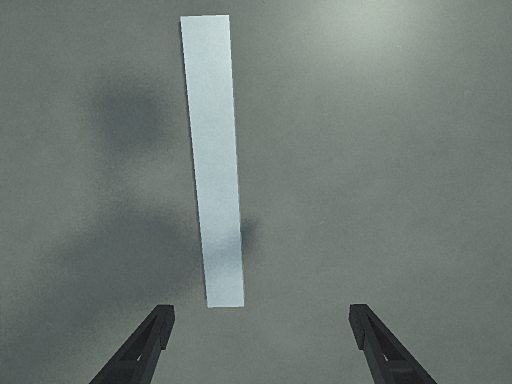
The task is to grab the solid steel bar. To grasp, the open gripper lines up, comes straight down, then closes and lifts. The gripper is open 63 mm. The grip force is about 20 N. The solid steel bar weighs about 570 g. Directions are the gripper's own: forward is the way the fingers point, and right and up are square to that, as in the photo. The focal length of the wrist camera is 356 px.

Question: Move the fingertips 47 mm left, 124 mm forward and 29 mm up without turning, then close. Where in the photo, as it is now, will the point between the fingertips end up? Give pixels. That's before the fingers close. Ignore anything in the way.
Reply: [190, 152]

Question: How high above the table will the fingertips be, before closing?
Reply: 7 mm

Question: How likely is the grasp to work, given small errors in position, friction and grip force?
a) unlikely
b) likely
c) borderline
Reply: c
